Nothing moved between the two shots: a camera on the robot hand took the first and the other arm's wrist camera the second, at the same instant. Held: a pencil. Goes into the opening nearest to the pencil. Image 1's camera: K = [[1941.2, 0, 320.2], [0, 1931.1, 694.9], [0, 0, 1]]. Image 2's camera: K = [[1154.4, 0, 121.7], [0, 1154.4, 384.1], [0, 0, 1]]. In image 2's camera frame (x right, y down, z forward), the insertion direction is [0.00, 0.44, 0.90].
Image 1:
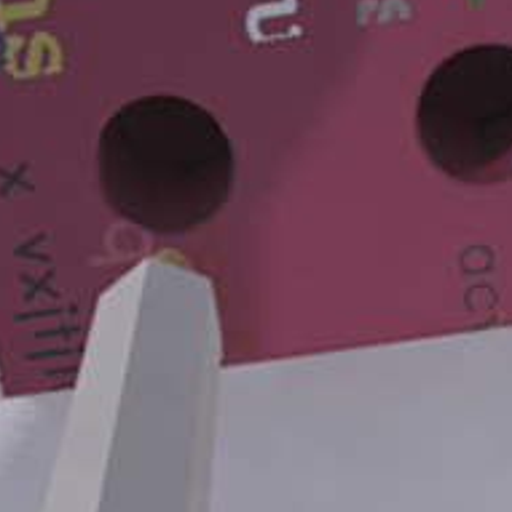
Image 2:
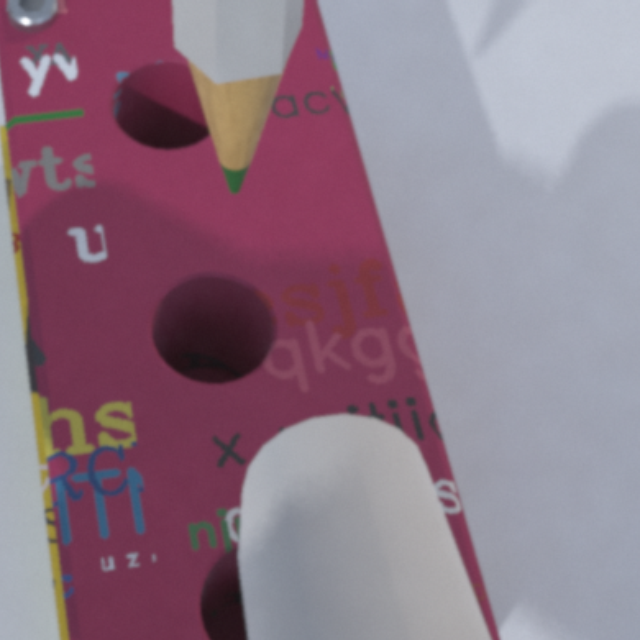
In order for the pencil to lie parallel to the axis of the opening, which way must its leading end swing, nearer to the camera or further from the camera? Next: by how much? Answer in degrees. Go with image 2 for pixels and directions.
1° further
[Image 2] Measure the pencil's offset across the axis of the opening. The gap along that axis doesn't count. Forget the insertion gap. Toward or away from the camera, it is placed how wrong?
Too far away from the camera
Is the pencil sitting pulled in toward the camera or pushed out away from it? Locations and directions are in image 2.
Pushed out away from the camera, 2.5 mm.
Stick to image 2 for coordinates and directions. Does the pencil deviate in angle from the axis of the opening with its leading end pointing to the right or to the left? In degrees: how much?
4° right
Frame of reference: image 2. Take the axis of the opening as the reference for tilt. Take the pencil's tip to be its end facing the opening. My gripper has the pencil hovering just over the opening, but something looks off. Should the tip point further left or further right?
Further left.
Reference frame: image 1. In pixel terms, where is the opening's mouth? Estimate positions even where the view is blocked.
(163, 165)
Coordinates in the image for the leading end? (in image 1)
(172, 250)
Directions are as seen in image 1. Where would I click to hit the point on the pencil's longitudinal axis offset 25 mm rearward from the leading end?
(158, 333)
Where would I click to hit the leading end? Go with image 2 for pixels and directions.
(234, 189)
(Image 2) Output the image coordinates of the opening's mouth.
(212, 327)
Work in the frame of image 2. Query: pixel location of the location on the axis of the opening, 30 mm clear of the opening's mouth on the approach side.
(234, 173)
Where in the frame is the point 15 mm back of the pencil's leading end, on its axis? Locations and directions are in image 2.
(237, 86)
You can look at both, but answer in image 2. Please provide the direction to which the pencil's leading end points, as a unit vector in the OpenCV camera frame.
[0.07, 0.46, 0.89]
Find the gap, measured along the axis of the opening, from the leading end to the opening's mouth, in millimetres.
24.0
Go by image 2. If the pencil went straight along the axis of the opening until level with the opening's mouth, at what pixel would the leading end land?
(217, 309)
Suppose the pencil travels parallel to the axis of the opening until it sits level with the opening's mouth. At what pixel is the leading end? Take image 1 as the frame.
(187, 171)
